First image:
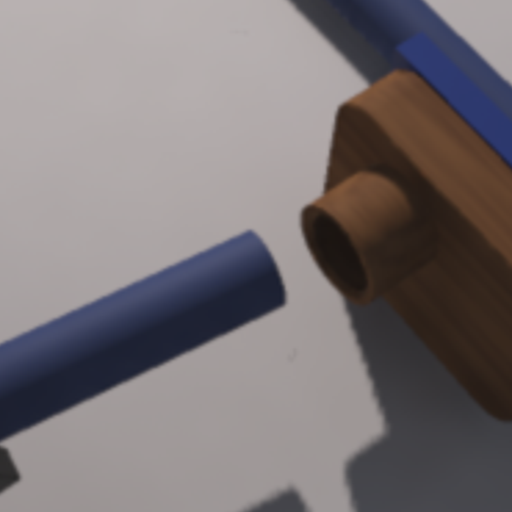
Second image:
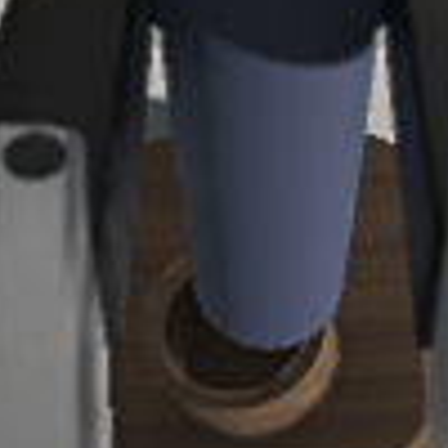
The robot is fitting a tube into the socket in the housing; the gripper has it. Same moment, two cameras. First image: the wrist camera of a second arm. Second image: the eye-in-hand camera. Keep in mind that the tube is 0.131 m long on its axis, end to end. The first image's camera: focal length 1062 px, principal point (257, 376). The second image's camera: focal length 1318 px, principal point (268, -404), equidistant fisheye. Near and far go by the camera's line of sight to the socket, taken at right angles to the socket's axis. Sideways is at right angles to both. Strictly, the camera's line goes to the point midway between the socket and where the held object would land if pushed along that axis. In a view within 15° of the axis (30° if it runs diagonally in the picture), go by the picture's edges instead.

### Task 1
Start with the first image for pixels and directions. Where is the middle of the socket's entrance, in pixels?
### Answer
(335, 256)
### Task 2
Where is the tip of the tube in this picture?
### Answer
(265, 268)
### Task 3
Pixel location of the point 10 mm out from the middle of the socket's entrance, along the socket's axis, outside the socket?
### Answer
(305, 275)
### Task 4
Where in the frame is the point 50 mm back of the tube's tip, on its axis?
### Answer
(92, 349)
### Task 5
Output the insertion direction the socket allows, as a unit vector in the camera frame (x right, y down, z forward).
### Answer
[0.80, -0.54, 0.26]
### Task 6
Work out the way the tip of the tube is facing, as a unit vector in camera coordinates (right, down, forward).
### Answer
[0.88, -0.43, 0.22]
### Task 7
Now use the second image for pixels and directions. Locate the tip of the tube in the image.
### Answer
(268, 281)
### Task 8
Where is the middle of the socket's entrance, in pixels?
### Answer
(231, 322)
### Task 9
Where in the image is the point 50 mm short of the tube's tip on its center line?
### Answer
(268, 149)
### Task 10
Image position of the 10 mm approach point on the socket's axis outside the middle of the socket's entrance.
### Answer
(221, 305)
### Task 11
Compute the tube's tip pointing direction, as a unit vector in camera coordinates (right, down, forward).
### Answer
[0.00, 0.75, 0.66]
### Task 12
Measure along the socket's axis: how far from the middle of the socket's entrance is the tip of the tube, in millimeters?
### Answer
16.7 mm
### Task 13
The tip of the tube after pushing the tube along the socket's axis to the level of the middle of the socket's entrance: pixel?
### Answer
(283, 312)
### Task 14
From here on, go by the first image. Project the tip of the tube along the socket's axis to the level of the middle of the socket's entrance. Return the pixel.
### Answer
(315, 236)
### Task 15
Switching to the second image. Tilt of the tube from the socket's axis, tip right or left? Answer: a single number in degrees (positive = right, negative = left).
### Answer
-7
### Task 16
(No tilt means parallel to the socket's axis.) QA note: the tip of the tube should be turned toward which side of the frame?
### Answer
Right
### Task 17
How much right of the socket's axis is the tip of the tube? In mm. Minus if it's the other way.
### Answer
+8.2
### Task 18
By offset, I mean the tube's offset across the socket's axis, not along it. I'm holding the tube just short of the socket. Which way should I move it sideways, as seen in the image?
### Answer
Left.
